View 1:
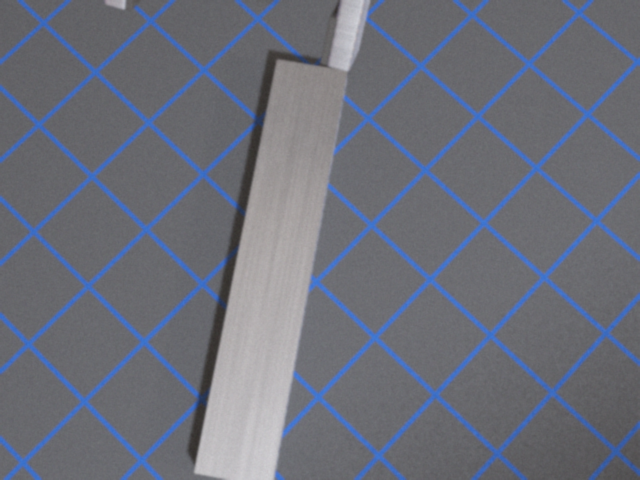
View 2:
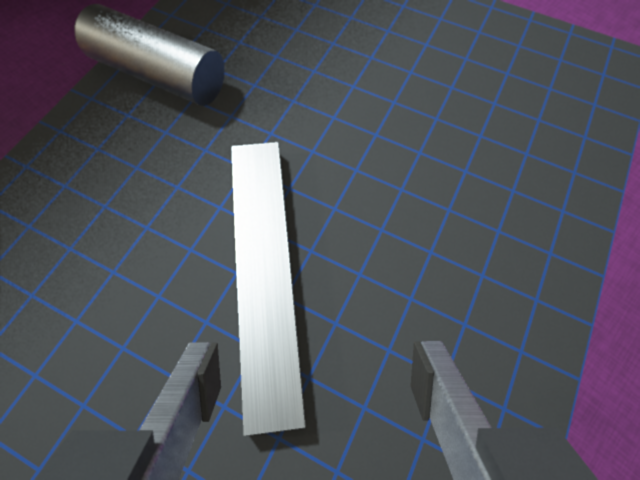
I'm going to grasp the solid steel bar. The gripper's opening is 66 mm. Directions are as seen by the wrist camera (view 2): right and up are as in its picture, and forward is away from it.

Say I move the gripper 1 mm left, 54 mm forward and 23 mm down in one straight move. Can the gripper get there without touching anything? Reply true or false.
true
